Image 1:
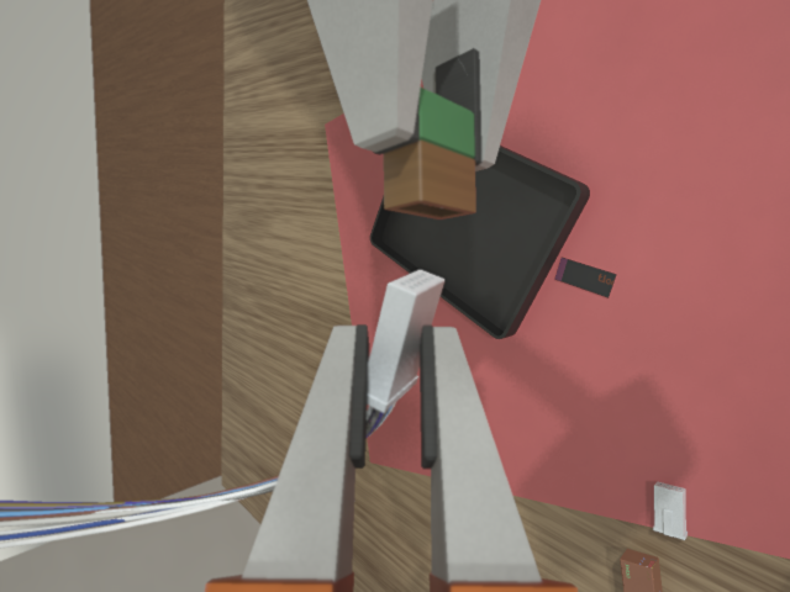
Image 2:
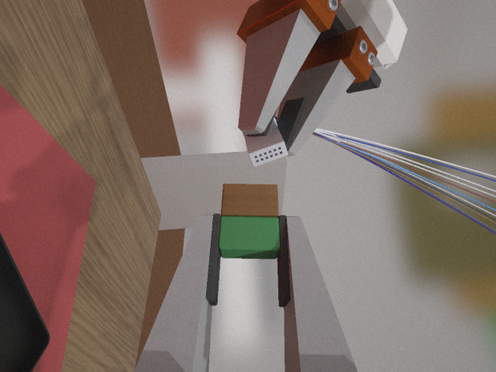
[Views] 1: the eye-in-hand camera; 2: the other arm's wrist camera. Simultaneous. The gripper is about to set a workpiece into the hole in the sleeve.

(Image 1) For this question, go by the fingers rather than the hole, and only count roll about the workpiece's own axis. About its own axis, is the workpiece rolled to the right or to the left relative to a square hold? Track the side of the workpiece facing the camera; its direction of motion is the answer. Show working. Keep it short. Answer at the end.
Across its tip, its midline runs from [404, 275] to [431, 286]
Square in the fingers, that would run from [403, 277] to [432, 283]
So it's rolled about 28° to the left
Answer: Left
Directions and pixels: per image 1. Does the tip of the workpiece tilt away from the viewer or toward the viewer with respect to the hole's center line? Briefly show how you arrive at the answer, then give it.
If it were straight, the workpiece would be seen about 87° from end-on
It's seen about 109° from end-on
Its tail end leans 109 - 87 = 22° away from the viewer, so its tip points toward the viewer
Answer: Toward
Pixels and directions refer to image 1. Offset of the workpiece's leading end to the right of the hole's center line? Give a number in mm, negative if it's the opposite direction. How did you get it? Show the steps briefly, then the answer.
Tip at [418, 280], hole at [431, 210]
Gap along the axis ≈ 16.1 mm
Pushed straight in, it lands at [416, 205]
Its miss has a component of 14.8 px to the left
Scale that way ≈ 4.56 px/mm
Offset = 14.8 / 4.56 = 3.2 mm
Answer: -3.2
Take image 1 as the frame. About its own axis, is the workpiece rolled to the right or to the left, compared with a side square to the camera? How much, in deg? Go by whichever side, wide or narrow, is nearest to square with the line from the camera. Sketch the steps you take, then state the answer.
Across its tip, its midline runs from [404, 275] to [431, 286]
Square to the camera, that would run from [403, 276] to [432, 284]
So it's rolled about 21° to the left
Answer: 21° left
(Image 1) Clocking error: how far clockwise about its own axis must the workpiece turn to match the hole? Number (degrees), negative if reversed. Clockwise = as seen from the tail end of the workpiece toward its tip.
-19
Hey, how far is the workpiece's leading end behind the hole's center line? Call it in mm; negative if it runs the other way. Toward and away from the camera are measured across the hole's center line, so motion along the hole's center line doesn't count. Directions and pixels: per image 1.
-6.3
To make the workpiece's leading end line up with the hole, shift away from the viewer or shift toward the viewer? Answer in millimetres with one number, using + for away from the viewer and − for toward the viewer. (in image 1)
6.3
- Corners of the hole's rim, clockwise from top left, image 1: [396, 208], [420, 203], [464, 212], [441, 217]
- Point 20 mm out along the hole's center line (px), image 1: [433, 299]
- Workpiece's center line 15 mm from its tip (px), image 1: [401, 341]
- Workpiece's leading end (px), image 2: [268, 154]
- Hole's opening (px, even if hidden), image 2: [250, 191]
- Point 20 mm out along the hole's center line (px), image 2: [251, 149]
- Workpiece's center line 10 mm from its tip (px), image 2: [264, 144]
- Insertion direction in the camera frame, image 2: [-0.02, 0.86, -0.51]
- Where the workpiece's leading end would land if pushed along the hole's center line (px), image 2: [269, 189]
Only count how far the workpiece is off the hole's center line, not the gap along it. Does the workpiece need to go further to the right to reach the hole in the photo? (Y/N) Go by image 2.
N
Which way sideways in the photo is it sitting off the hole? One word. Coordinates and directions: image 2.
right
